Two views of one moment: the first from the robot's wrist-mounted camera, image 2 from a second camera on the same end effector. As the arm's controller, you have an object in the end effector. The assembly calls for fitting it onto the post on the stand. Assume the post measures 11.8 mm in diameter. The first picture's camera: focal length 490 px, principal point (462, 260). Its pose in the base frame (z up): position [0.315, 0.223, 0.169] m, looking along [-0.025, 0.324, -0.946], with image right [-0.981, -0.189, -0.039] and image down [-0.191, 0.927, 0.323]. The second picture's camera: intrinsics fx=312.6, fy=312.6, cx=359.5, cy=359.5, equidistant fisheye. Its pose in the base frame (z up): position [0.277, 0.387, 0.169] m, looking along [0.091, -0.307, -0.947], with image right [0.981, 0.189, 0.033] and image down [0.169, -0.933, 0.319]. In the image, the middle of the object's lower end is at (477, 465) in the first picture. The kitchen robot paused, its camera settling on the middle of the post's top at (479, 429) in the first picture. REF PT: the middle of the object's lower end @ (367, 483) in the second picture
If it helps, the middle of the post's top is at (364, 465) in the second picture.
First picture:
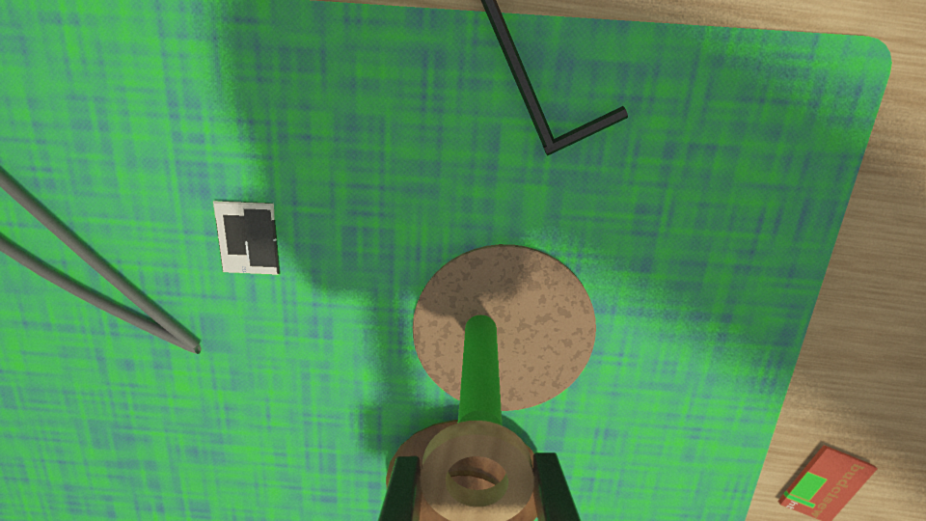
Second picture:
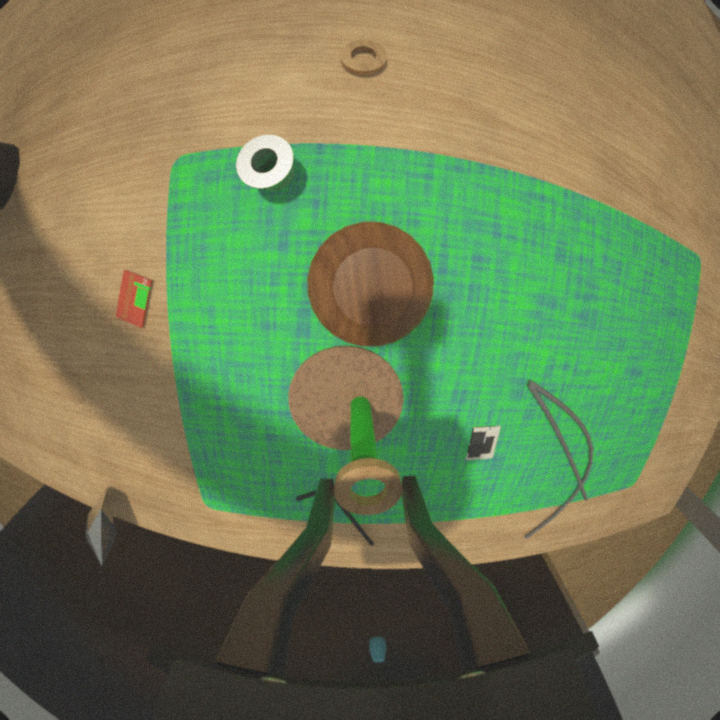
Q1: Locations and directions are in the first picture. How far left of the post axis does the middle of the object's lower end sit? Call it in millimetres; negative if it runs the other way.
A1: 1
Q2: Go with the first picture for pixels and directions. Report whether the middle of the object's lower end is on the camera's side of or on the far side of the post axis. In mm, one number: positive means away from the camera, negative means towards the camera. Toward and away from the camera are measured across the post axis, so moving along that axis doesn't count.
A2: 1
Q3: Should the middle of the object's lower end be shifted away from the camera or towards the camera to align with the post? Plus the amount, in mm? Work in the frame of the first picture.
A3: towards, 1 mm
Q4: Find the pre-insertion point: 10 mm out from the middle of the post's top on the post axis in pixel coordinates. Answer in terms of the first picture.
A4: (479, 456)
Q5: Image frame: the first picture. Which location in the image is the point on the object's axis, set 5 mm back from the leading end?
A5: (476, 481)
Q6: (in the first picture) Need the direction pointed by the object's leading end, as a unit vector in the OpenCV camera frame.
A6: [0.04, -0.32, 0.95]
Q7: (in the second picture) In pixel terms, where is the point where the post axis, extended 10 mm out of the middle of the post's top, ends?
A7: (366, 480)
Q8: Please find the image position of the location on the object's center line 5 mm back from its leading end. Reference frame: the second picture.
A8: (368, 492)
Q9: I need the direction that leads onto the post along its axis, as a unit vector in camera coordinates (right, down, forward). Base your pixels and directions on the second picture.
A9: [-0.03, -0.32, 0.95]
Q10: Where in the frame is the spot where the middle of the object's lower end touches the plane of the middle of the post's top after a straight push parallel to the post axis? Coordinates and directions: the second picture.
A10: (366, 464)
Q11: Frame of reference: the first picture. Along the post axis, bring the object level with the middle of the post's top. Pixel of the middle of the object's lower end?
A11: (477, 431)
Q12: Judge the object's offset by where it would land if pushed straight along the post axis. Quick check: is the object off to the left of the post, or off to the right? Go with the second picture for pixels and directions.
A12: It's off to the right.
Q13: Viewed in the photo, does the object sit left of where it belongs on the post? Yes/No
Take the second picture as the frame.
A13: No
